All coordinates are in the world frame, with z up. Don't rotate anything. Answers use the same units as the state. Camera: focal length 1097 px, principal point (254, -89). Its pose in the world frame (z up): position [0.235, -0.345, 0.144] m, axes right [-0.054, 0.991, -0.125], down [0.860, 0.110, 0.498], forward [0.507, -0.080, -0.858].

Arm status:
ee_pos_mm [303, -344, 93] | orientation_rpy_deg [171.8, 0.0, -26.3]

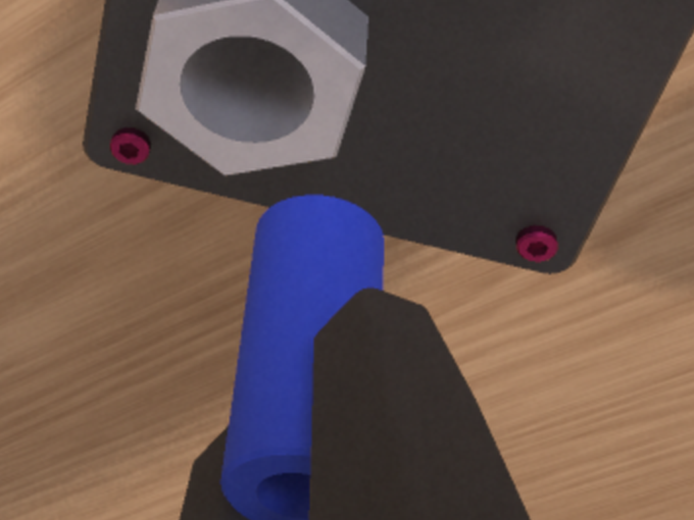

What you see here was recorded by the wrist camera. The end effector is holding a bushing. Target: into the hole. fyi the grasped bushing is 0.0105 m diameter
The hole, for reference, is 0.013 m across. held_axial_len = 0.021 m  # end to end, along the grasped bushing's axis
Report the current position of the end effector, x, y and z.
[303, -344, 93]

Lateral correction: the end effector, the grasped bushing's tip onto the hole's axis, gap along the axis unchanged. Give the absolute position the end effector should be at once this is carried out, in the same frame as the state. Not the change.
[304, -352, 93]

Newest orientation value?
[171.8, 0.0, -26.3]
